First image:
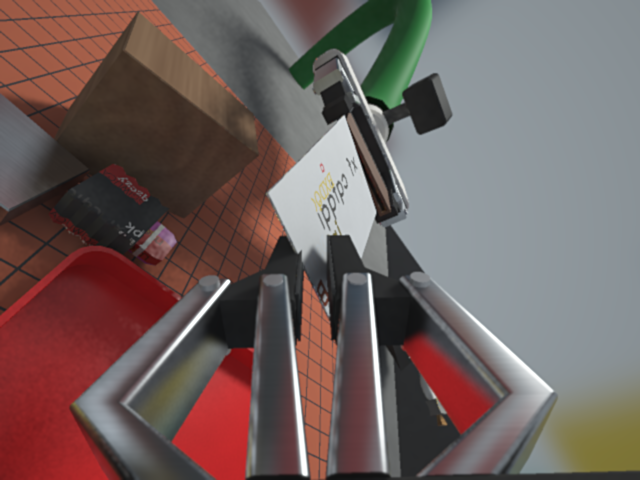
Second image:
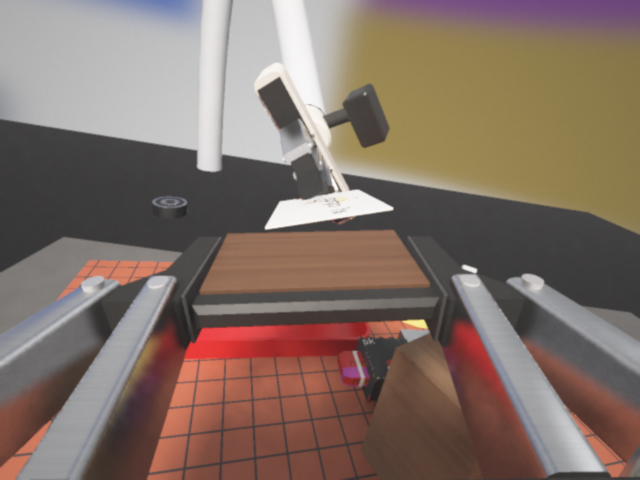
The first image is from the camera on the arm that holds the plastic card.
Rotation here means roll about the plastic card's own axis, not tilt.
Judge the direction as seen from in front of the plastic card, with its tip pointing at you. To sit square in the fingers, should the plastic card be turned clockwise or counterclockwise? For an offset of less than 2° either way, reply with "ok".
Counterclockwise
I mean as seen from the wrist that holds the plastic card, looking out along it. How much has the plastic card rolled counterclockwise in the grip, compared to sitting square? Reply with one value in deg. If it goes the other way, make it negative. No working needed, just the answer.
22
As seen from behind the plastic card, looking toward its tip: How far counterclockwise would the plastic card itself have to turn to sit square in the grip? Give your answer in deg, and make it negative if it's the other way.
-22
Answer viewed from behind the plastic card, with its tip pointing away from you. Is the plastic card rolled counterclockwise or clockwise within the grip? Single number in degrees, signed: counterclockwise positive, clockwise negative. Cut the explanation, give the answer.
22
